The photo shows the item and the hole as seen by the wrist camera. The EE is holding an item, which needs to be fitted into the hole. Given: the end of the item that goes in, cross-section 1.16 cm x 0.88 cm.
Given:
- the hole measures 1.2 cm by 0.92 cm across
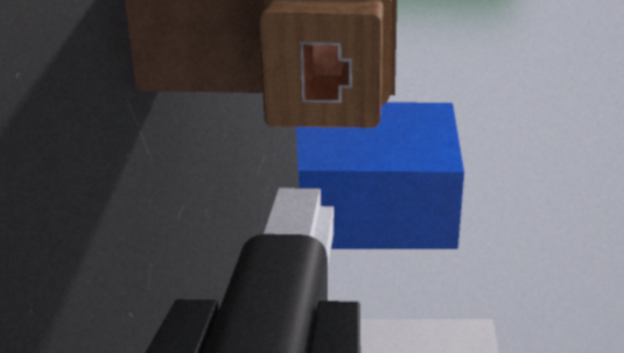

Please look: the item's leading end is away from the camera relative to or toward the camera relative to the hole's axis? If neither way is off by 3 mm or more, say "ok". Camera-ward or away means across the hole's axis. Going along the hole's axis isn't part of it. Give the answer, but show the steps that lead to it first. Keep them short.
Tip at (300, 218), hole at (321, 72)
Gap along the axis ≈ 30.4 mm
Pushed straight in, it lands at (320, 138)
Its miss has a component of 63.6 px away from the camera
Scale that way ≈ 4.41 px/mm
Offset = 63.6 / 4.41 = 14.4 mm
Answer: away
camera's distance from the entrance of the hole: 13.1 cm
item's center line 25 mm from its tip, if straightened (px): (273, 324)
